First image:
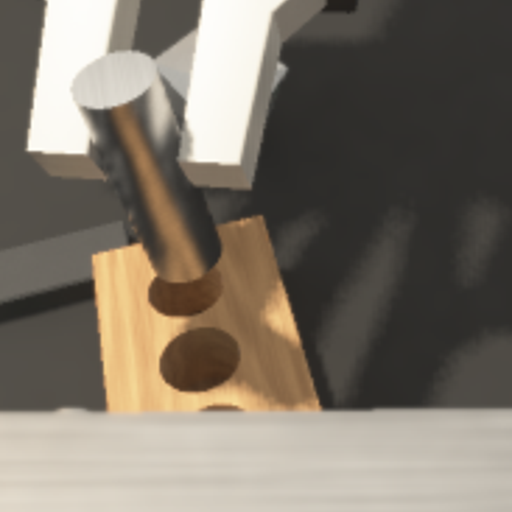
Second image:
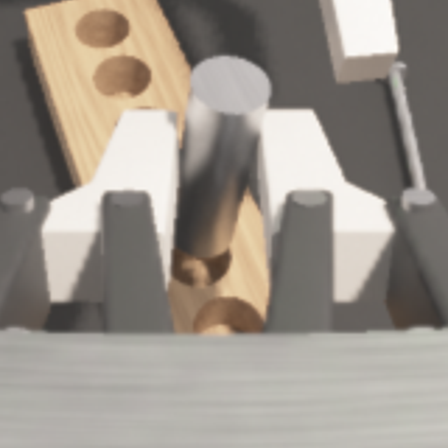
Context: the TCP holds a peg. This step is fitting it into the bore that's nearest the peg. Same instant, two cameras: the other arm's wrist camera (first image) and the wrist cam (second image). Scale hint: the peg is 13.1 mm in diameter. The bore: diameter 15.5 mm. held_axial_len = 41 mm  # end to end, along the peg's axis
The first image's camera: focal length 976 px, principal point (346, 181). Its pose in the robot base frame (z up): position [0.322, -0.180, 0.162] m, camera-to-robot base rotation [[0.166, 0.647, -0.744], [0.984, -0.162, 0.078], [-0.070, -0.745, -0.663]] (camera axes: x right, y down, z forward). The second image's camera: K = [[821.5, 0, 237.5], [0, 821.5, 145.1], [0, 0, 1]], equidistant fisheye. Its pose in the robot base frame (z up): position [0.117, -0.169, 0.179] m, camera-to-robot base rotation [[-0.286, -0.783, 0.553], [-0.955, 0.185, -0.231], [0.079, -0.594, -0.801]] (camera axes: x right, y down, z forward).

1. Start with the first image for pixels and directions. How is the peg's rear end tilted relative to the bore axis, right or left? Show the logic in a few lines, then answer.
Bottom at (186, 253)
30 mm back along its center line: (135, 131)
If it were straight, that would be at (152, 121)
The difference has a component of 19.1 px left
At about 6.48 px/mm, that's 19.1 / 6.48 = 2.9 mm
Its rear end leans asin(2.9 / 30) = 6° that way, so its bottom points right
Answer: left
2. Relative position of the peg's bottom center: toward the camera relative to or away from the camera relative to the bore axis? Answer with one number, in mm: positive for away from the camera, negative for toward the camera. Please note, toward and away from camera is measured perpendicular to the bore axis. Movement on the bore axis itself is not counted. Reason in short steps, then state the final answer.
The first image: bottom at (186, 253), bore at (199, 359)
The second image: bottom at (201, 230), bore at (197, 256)
Let g be the gap along the axis, d the offset away from the first image's camera, and s the offset to the right in the first image
s ≈ 2.6 mm
In the first image it looks 18.5 mm out along the axis: 0.64 g + 0.77 d - 0.01 s = 18.5
In the second image it looks 5.2 mm out along the axis: 0.48 g - 0.78 d - 0.4 s = 5.2
Solving: g = 22.2 mm, d = 5.6 mm
Answer: 5.6
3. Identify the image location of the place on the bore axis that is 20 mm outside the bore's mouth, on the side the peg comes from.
(180, 287)
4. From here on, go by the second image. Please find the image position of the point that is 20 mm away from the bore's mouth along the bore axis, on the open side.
(201, 209)
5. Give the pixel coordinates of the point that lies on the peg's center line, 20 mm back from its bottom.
(214, 166)
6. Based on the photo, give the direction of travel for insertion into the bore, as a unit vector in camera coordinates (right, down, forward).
[-0.08, 0.59, 0.80]
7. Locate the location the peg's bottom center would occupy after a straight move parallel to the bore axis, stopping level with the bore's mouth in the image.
(197, 280)
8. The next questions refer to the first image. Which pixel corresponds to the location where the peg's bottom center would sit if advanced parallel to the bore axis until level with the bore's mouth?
(207, 333)
